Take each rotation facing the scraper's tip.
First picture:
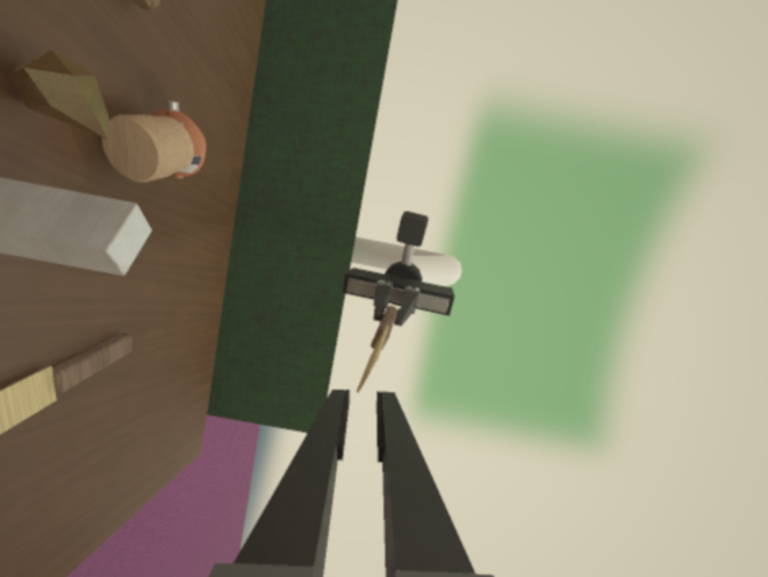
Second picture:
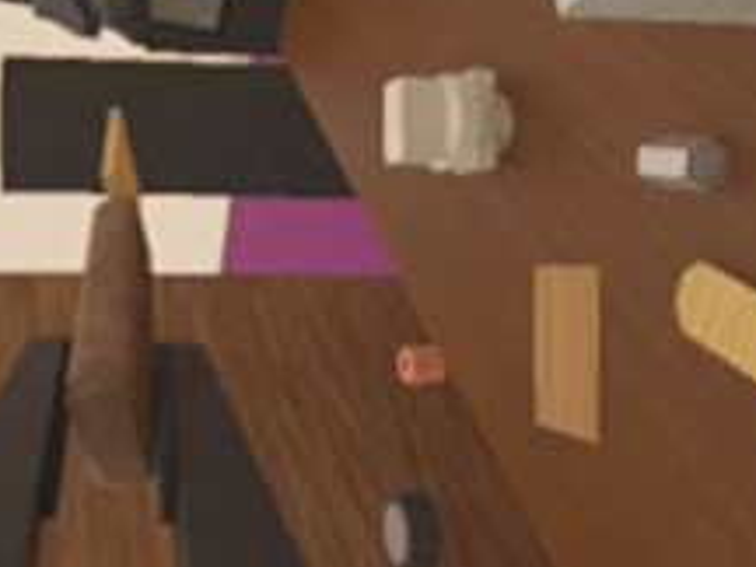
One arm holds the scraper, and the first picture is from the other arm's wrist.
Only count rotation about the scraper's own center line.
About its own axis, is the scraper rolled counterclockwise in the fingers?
No
